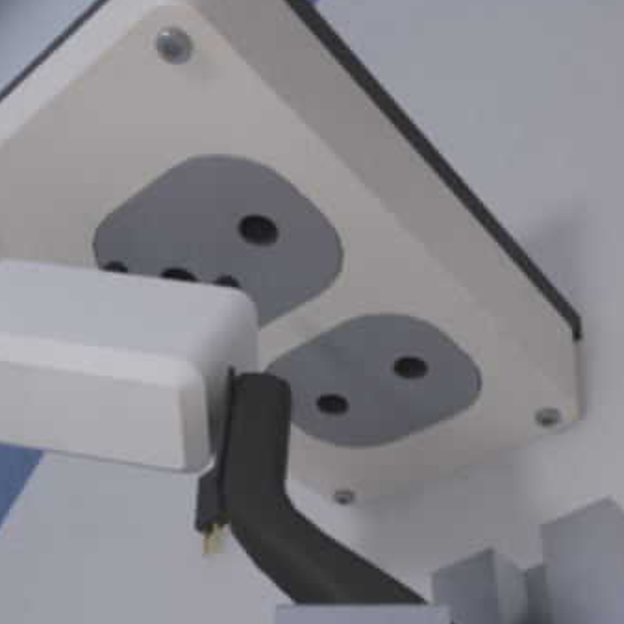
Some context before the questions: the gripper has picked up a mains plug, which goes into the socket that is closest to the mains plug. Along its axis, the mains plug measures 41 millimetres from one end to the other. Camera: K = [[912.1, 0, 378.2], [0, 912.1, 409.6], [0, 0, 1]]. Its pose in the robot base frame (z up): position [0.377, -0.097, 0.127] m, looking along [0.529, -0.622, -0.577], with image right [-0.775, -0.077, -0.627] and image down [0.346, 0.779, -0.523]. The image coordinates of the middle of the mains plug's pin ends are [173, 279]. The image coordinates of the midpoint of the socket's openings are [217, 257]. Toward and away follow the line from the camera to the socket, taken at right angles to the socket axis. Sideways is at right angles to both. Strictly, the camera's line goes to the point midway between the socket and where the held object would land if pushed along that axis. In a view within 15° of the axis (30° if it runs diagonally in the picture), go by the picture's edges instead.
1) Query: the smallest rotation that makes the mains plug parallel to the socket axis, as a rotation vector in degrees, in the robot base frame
[-19, 0, -6]

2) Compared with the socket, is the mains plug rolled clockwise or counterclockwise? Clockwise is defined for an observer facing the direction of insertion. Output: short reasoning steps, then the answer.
Across its tip, its midline runs from [106, 270] to [241, 287]
Matched to the socket, that would run from [126, 311] to [223, 243]
So it's rolled about 39° clockwise
Answer: Clockwise

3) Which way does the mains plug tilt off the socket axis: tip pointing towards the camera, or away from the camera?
Away

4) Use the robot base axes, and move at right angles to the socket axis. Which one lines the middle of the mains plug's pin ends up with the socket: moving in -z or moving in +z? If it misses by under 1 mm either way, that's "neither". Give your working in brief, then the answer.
Move right ≈ 5.7 mm, along [-0.51, 0.00, -0.86]
Move away from the camera ≈ -4.6 mm, along [0.86, 0.00, -0.51]
z: 5.7 × -0.86 + -4.6 × -0.51 = -2.6 mm
Answer: -z

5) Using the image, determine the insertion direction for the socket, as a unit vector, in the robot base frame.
[0.00, -1.00, 0.00]

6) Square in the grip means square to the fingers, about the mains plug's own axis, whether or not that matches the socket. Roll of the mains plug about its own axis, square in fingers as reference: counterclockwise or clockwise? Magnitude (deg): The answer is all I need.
3° clockwise

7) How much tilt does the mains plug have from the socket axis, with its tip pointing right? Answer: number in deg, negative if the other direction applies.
14

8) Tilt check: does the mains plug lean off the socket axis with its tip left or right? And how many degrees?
14° right

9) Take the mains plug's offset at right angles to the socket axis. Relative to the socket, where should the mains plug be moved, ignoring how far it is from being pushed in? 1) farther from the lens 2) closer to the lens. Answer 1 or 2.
2

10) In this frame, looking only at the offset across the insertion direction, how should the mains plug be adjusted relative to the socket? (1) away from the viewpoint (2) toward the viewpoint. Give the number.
2

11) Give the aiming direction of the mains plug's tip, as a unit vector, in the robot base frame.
[0.10, -0.94, -0.33]

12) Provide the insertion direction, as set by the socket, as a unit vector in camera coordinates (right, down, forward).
[0.08, -0.78, 0.62]

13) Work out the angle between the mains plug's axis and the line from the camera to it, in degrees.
34

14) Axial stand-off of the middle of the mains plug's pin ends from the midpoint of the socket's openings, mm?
3.3 mm

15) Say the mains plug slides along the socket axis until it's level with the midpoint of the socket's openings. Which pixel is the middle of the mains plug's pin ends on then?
[177, 265]

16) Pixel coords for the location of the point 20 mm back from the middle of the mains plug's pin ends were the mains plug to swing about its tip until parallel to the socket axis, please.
[144, 371]

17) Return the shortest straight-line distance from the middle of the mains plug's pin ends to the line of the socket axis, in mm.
7.3
